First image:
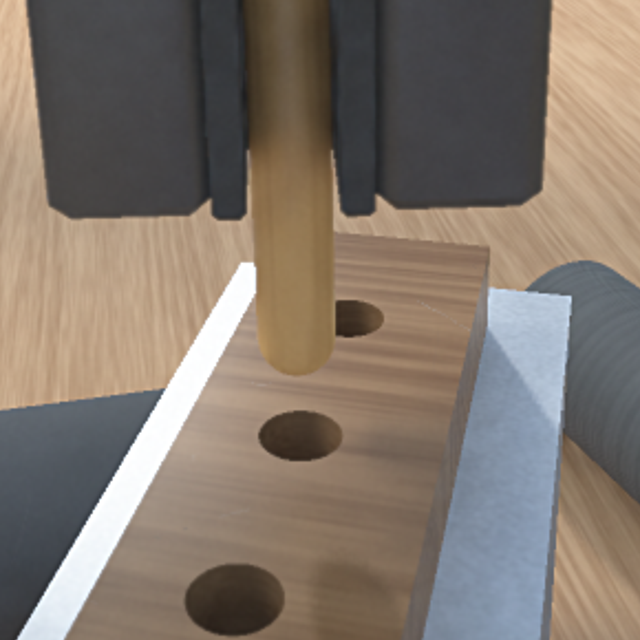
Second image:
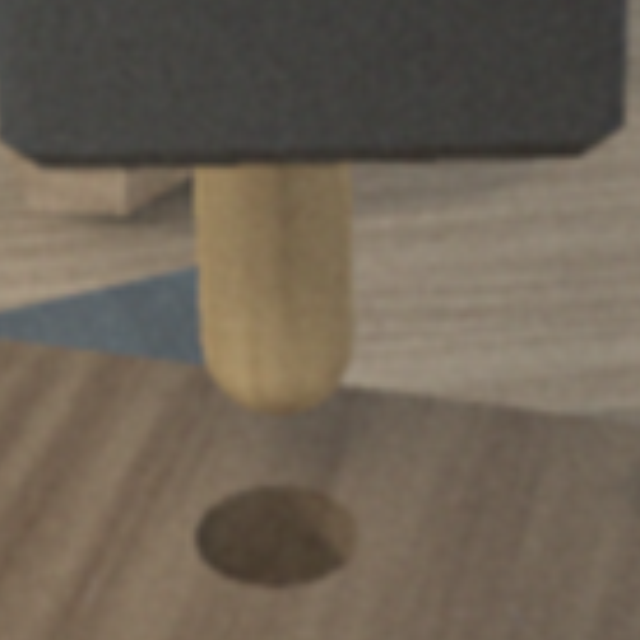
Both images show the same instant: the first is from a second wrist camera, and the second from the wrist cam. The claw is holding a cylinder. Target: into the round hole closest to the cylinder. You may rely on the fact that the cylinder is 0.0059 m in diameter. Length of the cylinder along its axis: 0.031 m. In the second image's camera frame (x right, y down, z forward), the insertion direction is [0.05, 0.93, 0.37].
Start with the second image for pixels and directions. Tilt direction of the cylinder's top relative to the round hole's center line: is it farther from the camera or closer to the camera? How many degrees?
0°
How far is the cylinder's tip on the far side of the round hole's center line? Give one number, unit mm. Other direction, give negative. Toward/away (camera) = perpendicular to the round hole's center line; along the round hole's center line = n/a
-0.1
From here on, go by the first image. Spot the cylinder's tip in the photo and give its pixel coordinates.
x=297, y=369
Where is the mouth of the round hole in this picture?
x=300, y=435
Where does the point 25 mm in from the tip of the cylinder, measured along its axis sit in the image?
x=287, y=58
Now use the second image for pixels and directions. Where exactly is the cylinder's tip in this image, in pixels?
x=280, y=401
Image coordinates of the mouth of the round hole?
x=276, y=535
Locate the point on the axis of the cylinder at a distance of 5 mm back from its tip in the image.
x=276, y=288
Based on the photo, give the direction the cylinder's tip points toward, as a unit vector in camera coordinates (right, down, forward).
[0.05, 0.93, 0.37]
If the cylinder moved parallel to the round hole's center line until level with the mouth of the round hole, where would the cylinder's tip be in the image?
x=285, y=536
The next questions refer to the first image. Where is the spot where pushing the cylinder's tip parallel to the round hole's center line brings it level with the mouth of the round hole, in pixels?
x=299, y=438
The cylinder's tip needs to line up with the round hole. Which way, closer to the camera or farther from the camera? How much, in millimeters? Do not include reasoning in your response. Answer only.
Farther, 0.3 mm
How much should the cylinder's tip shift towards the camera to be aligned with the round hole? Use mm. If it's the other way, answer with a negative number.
-0.3
